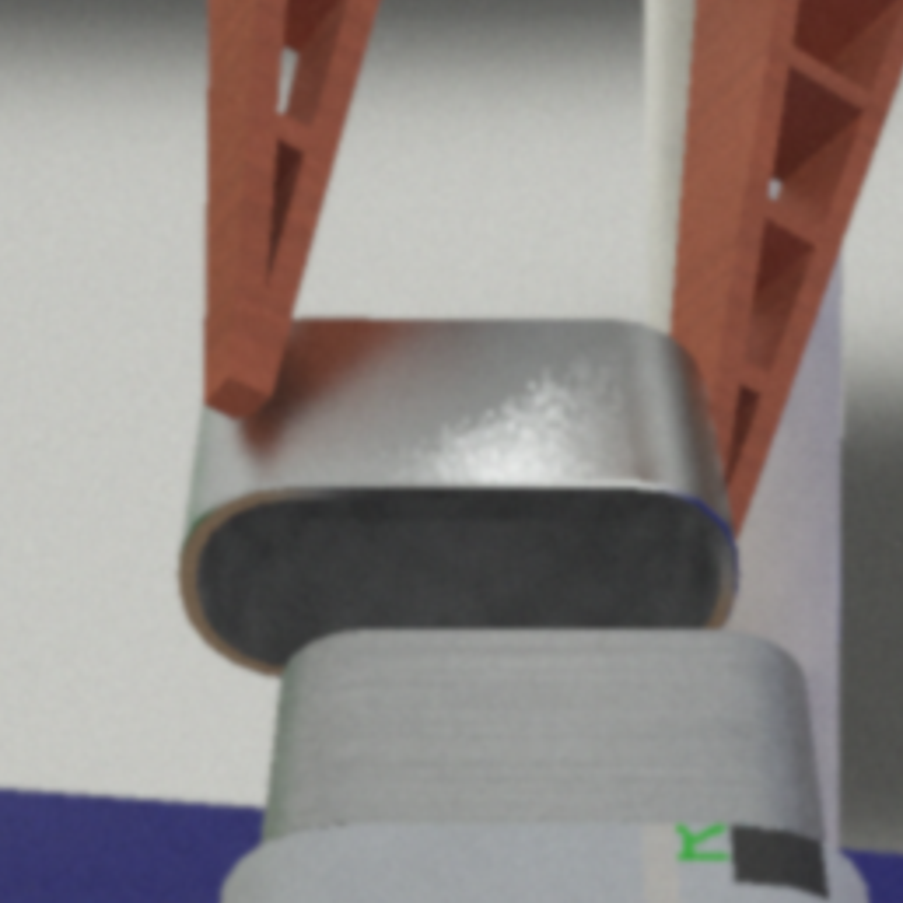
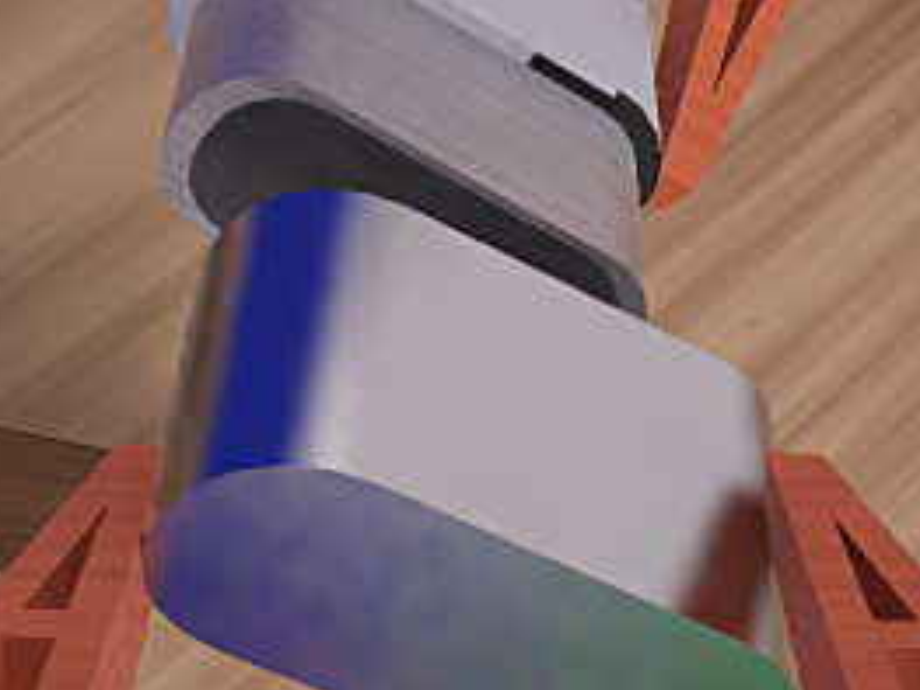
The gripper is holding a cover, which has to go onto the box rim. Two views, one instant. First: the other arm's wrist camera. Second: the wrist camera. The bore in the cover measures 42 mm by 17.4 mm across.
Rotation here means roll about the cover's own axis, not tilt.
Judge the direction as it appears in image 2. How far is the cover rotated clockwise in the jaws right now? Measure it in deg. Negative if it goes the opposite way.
31.4
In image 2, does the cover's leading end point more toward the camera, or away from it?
away
